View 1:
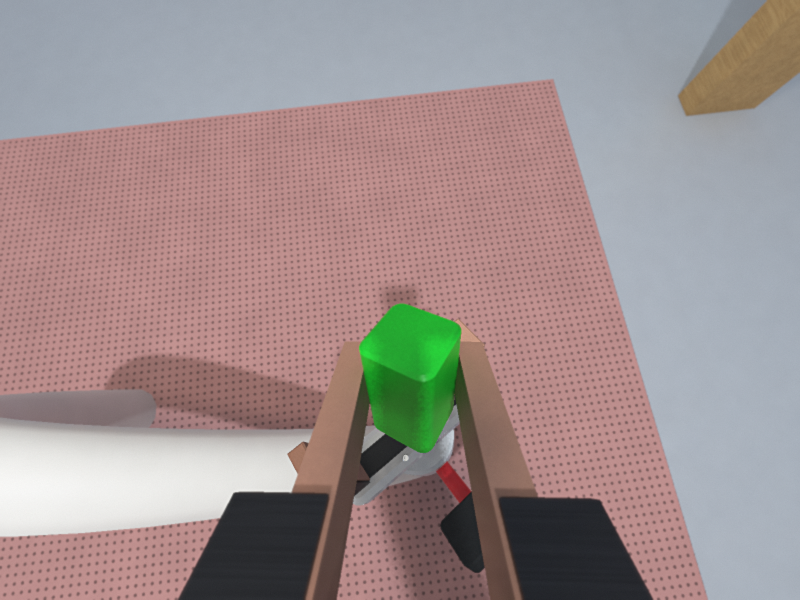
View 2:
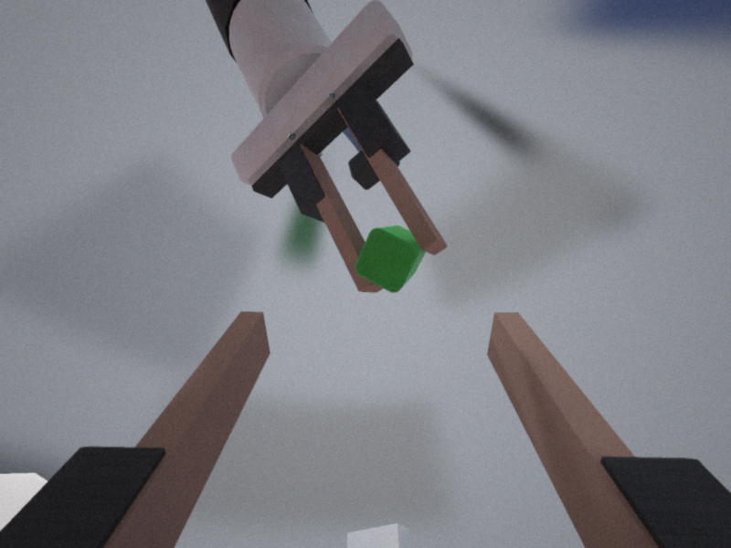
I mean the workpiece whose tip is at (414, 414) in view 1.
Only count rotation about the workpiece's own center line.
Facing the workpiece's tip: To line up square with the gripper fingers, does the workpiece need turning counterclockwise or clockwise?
clockwise
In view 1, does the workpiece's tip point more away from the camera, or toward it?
away
